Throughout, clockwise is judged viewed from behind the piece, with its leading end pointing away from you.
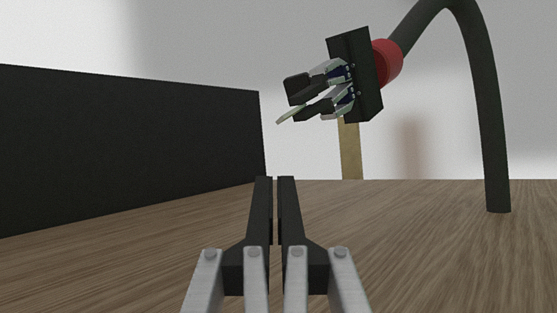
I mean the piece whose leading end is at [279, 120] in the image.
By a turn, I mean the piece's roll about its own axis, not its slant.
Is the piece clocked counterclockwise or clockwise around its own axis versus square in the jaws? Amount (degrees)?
28° clockwise
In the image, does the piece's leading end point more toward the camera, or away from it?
Toward
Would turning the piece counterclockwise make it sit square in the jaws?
Yes
